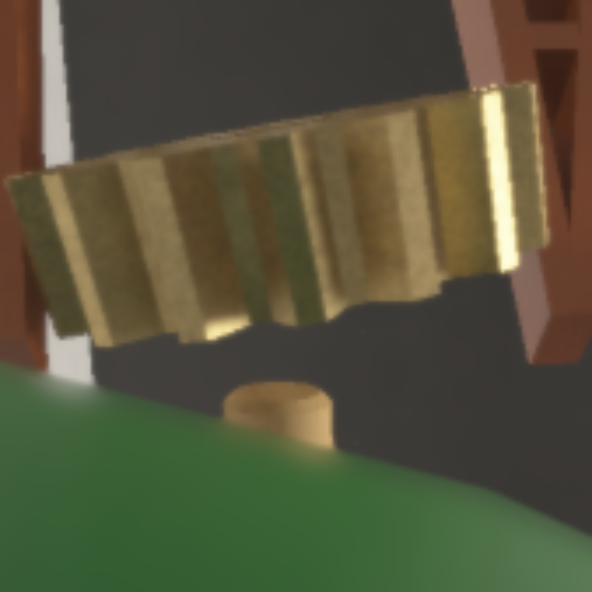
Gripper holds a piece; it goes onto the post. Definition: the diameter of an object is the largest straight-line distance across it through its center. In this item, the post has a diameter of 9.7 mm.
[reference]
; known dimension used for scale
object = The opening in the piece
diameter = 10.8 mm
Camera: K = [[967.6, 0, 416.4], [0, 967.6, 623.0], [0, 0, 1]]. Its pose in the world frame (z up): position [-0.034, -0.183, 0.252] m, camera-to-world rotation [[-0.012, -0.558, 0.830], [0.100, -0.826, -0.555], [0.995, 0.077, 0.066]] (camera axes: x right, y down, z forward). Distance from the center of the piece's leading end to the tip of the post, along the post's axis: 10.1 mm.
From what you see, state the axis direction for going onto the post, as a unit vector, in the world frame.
[-0.13, -0.99, 0.08]
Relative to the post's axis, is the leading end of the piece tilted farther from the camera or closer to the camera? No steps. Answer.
farther
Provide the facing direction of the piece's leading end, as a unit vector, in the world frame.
[-0.08, -0.96, 0.25]
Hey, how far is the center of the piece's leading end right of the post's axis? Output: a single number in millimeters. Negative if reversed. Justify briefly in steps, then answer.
Leading end at (302, 274), post at (276, 391)
Gap along the axis ≈ 10.1 mm
Pushed straight on, it lands at (306, 394)
Its miss has a component of 29.3 px right
Scale that way ≈ 11.18 px/mm
Offset = 29.3 / 11.18 = 2.6 mm
So: 2.6
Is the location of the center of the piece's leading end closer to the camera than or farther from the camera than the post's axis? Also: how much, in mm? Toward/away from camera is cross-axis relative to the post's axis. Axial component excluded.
1.2 mm closer
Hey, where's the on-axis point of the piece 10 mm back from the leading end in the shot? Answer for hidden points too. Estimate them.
(275, 145)
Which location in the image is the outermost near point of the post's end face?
(276, 401)
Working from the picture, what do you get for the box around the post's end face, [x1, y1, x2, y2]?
[233, 382, 320, 401]
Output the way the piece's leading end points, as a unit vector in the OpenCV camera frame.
[0.16, 0.86, 0.49]
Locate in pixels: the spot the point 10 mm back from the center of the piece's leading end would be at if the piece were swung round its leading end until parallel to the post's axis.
(297, 143)
